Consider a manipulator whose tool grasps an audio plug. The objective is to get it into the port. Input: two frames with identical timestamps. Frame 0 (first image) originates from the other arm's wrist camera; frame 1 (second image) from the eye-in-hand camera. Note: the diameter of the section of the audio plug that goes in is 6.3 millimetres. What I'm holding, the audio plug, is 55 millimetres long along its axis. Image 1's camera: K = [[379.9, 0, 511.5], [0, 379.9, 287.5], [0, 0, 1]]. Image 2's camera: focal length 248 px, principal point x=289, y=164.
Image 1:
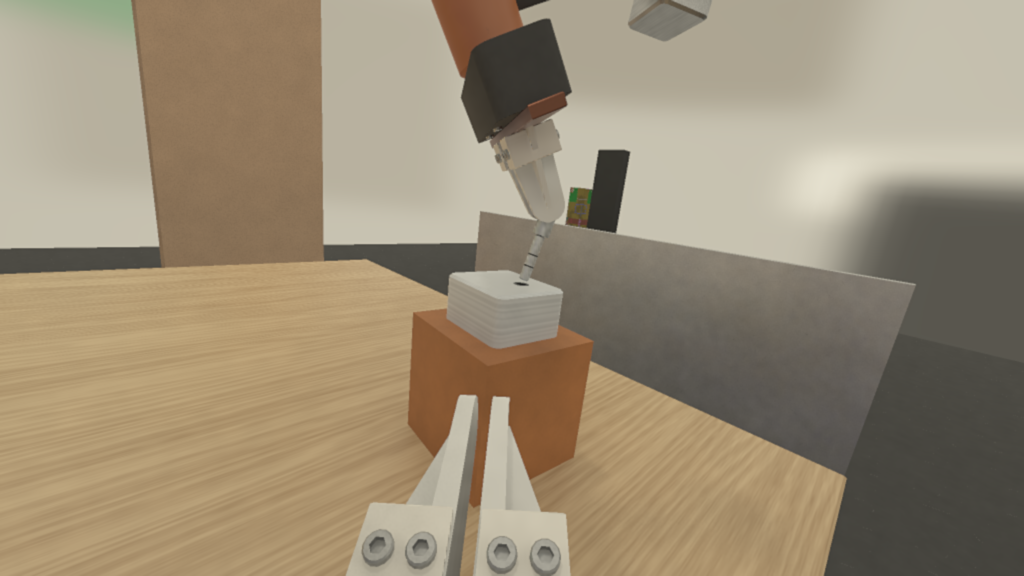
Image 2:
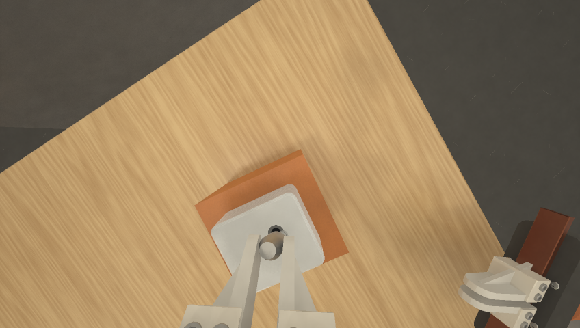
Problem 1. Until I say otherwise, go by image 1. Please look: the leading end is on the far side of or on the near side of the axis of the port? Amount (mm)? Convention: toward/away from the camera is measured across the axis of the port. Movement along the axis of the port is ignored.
4.7 mm to the near side
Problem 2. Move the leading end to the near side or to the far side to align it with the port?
Far side
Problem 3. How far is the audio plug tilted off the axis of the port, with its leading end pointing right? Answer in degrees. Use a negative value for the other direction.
-14.1
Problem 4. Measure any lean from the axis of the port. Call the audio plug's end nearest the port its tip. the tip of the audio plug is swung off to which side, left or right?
left
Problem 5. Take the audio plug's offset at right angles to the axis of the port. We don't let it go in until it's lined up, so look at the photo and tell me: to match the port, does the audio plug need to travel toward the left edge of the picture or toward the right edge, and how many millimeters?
Toward the left edge, 1.1 mm
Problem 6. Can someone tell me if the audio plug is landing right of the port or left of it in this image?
It's landing right of it.
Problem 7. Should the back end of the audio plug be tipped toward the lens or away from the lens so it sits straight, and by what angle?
Toward the lens, 8.5°
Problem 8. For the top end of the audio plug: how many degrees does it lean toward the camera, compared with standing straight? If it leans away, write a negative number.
-8.5°
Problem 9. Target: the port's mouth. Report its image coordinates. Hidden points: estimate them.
x=521, y=284
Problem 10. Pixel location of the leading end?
x=523, y=280
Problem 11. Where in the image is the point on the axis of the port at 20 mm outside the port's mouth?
x=524, y=253
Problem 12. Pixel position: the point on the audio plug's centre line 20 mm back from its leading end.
x=534, y=250
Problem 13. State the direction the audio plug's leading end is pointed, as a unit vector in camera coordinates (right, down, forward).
[-0.35, 0.93, 0.10]
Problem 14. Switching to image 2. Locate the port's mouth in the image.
x=276, y=232
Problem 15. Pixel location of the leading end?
x=283, y=235
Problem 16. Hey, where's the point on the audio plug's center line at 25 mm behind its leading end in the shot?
x=277, y=240
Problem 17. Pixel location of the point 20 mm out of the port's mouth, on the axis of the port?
x=273, y=246
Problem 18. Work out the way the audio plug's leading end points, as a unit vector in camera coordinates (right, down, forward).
[0.09, 0.17, 0.98]
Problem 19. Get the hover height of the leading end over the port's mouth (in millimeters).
3.9
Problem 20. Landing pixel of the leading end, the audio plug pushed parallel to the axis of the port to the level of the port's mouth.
x=283, y=233
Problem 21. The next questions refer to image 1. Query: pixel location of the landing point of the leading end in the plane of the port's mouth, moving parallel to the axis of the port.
x=522, y=285
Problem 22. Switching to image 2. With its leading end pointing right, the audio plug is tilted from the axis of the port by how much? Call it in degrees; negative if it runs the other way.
6.5
